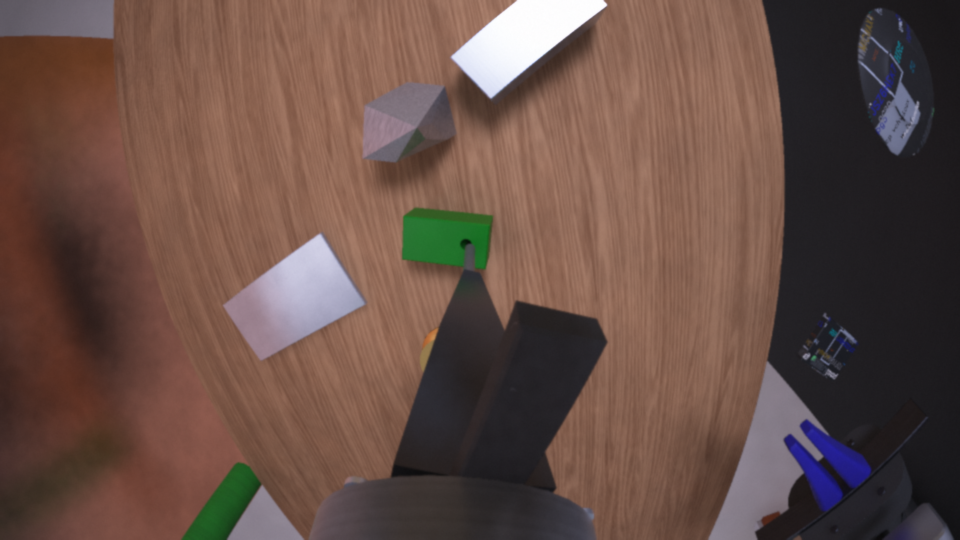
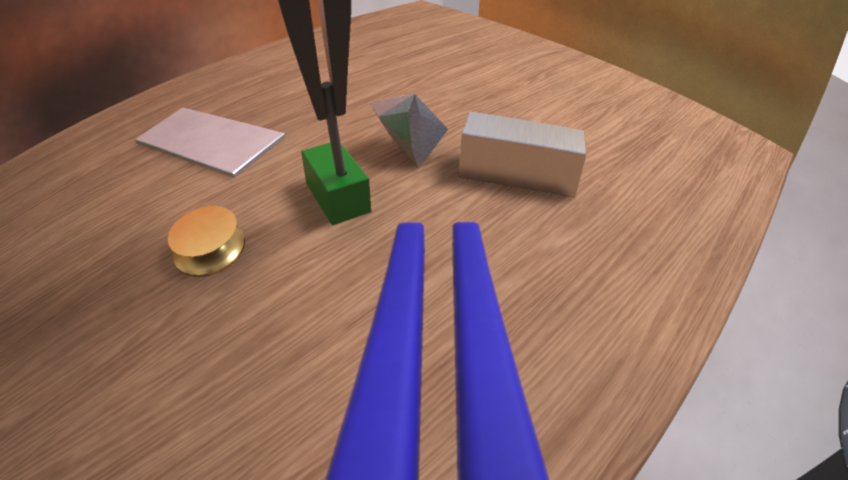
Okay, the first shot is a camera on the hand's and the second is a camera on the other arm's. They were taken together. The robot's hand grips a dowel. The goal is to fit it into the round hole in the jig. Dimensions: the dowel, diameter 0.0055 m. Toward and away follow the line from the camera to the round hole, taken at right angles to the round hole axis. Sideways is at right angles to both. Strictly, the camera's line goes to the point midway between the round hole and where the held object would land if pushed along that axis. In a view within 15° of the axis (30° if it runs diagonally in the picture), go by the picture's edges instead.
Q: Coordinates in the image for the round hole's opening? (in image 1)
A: (465, 244)
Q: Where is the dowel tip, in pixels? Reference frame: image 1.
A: (470, 248)
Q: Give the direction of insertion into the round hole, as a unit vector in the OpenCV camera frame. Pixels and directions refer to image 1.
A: [0.10, -0.34, 0.94]
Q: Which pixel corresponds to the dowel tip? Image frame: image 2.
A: (340, 172)
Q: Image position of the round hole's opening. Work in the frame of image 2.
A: (341, 173)
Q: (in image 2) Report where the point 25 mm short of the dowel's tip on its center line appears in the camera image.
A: (334, 138)
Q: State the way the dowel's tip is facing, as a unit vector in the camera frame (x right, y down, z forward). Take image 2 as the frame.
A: [-0.01, 0.61, 0.79]
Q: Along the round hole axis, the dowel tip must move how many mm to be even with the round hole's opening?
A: 2.6 mm
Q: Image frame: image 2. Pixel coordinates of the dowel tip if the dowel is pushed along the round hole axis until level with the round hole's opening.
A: (341, 176)
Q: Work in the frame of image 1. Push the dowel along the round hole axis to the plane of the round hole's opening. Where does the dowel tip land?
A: (470, 247)
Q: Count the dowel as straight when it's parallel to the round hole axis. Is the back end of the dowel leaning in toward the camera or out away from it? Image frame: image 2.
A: toward
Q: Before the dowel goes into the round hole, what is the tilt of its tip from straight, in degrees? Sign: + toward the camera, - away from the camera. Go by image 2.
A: -8°
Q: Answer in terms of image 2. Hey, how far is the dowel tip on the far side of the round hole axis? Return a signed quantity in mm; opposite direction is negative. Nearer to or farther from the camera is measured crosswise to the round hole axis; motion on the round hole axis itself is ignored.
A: -3.0
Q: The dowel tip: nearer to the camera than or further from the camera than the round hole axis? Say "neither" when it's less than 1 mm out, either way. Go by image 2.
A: Nearer
